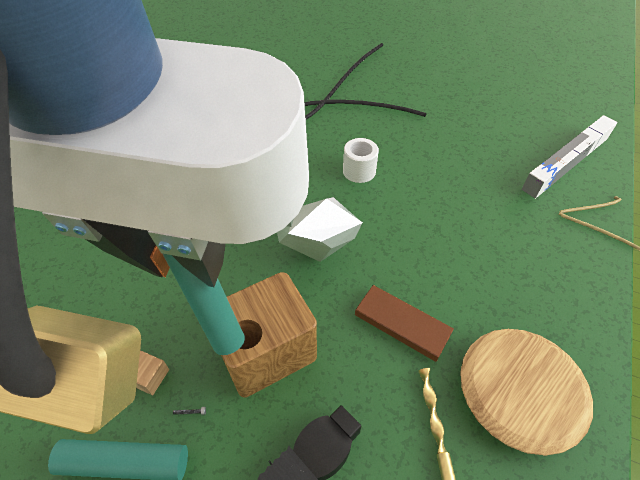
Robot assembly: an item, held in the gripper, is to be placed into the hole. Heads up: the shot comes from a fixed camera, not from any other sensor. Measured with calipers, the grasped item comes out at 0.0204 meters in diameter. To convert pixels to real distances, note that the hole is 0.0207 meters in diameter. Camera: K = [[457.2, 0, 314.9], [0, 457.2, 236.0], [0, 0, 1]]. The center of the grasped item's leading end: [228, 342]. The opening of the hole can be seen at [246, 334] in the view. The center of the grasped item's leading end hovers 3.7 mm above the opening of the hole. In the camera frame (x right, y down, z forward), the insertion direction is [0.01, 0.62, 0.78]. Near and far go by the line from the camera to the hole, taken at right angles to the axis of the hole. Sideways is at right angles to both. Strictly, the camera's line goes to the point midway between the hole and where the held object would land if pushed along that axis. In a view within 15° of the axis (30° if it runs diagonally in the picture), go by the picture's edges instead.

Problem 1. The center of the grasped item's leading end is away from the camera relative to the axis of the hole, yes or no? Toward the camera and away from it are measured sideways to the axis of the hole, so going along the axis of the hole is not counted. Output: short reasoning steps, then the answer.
Tip at [228, 342], hole at [246, 334]
Gap along the axis ≈ 3.7 mm
Pushed straight in, it lands at [229, 344]
Its miss has a component of 4.5 px toward the camera
Scale that way ≈ 1.42 px/mm
Offset = 4.5 / 1.42 = 3.2 mm
Answer: no

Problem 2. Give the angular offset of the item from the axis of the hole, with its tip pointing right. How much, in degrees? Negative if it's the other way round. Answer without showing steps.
6

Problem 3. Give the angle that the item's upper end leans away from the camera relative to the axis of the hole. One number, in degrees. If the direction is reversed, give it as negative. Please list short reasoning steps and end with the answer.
Tip at [228, 342]
50 mm back along its center line: [199, 283]
If it were straight, that would be at [214, 301]
The difference has a component of 25.3 px away from the camera
At about 1.51 px/mm, that's 25.3 / 1.51 = 16.8 mm
Its upper end leans asin(16.8 / 50) = 20° that way, so its tip points toward the camera
Answer: 20
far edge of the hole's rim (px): [241, 320]
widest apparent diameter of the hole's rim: 33 px
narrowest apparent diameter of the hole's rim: 29 px
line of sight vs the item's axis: 47°
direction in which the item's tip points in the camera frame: [0.22, 0.79, 0.56]
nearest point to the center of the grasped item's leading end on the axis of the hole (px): [245, 331]
